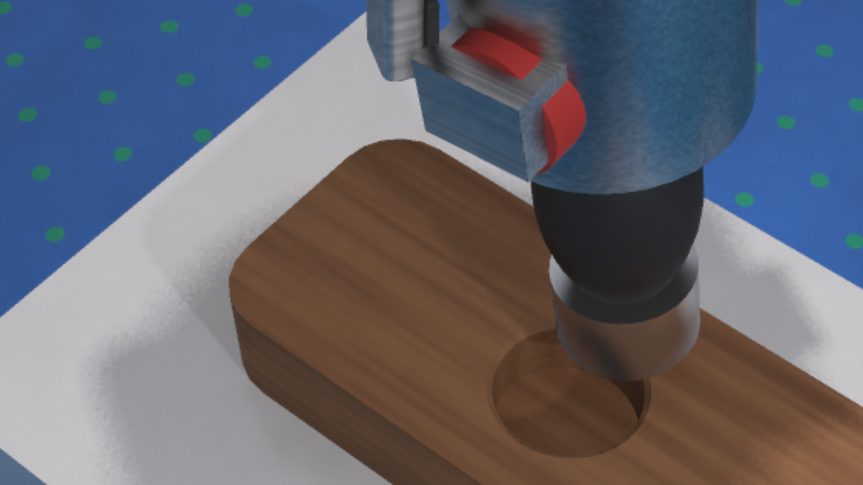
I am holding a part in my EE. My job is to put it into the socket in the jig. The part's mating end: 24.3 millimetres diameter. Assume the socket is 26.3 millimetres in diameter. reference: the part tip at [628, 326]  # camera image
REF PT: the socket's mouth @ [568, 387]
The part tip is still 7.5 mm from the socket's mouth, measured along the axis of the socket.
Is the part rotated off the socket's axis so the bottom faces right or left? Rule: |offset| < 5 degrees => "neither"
right
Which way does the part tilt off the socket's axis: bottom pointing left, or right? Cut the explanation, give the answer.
right
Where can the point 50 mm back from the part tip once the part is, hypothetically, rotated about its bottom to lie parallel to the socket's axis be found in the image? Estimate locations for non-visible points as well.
[654, 128]
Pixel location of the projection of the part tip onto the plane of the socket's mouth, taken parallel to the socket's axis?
[625, 351]
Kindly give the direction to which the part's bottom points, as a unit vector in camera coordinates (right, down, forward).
[0.11, 0.62, 0.78]
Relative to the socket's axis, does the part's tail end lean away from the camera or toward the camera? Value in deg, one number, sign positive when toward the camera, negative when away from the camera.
-1.5
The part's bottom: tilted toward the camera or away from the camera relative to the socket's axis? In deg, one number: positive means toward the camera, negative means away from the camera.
1.5
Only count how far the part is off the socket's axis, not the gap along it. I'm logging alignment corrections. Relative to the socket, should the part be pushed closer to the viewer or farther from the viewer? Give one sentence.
It should be pushed closer to the viewer.
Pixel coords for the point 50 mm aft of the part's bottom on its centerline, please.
[612, 119]
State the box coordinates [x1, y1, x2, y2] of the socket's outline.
[492, 325, 645, 453]
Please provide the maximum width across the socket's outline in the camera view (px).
153 px
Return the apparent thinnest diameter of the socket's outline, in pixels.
127 px
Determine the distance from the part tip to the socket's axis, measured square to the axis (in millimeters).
12.5 mm
